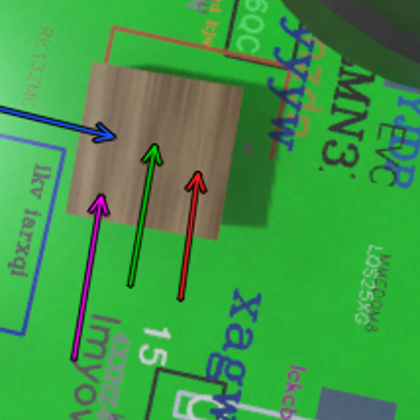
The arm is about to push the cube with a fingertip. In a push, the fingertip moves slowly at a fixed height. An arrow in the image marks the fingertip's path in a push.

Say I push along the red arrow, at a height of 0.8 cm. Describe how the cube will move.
It slides, and turns counterclockwise by about 25° (seen from above).

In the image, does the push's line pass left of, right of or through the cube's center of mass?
Right of it

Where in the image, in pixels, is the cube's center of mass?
(153, 148)

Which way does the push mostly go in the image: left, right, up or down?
up

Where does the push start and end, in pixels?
From (180, 299) to (198, 174)
